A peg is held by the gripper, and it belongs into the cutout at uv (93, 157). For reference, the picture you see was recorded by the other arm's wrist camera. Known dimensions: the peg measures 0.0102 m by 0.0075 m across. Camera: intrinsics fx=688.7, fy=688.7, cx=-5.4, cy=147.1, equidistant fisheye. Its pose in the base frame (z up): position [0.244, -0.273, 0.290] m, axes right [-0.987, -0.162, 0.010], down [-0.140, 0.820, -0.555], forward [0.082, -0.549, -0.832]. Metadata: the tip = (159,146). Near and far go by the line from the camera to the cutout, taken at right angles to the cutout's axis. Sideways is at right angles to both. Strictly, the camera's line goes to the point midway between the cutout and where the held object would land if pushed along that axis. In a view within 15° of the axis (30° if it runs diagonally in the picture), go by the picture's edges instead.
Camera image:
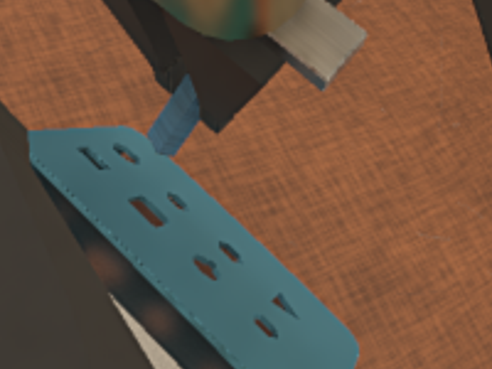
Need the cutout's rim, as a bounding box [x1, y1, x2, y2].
[77, 146, 110, 169]

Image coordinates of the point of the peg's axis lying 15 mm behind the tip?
(181,113)

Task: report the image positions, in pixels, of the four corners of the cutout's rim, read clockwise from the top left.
(77,147), (88,146), (110,167), (99,169)

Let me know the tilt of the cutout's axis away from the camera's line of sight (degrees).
70

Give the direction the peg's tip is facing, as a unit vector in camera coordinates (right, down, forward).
[-0.39, 0.73, 0.56]

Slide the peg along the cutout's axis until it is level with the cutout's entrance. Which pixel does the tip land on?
(135,177)

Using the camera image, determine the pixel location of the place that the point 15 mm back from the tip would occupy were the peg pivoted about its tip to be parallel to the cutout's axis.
(184,112)

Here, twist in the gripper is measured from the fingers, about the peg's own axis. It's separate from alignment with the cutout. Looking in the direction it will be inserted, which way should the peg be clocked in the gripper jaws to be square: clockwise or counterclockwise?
Counterclockwise

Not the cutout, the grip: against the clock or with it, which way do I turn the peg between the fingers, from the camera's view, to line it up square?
against

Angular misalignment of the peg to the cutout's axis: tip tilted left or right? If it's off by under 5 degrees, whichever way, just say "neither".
neither

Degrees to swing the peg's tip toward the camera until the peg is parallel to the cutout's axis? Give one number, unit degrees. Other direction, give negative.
10

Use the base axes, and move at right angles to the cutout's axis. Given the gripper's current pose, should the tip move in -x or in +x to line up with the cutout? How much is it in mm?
16 mm +x

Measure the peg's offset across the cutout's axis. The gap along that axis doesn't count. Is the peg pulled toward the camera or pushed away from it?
pushed

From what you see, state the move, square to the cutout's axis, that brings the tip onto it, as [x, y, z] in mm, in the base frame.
[16.4, 0.6, 9.3]

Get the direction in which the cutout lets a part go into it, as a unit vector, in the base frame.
[0.42, 0.48, -0.77]

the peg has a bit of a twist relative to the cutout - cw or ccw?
cw

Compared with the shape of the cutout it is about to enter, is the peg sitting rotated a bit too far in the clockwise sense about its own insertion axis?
Yes

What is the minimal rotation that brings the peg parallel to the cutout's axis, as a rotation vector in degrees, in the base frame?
[8, -7, 0]
